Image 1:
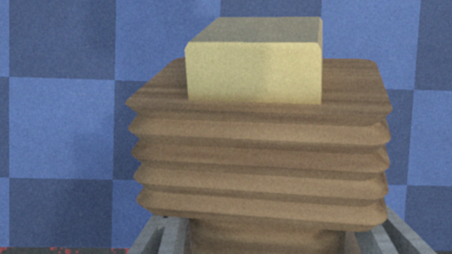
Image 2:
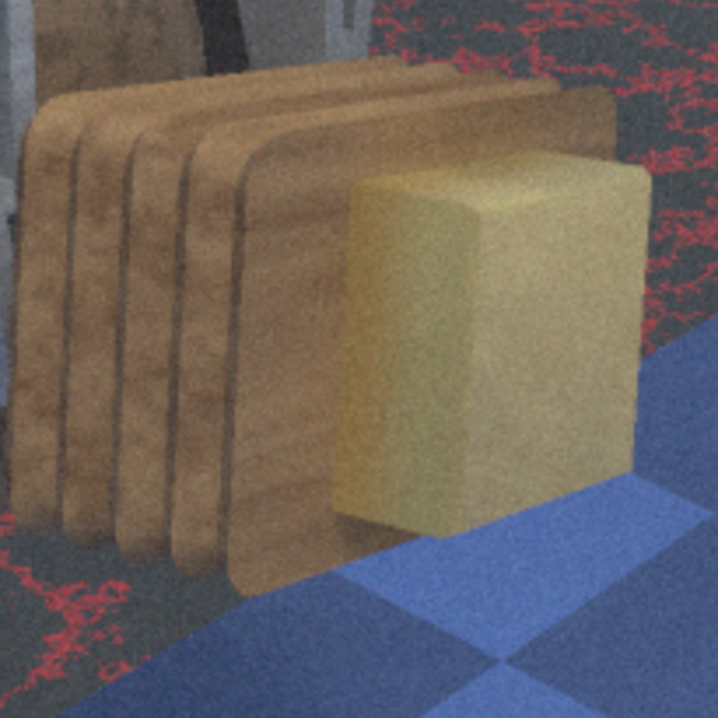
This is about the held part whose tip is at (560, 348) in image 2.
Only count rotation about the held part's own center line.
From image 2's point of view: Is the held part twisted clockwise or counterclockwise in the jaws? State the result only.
clockwise

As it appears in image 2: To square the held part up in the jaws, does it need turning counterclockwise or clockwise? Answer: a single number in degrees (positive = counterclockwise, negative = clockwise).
12

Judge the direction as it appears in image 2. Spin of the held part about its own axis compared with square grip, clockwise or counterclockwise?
clockwise
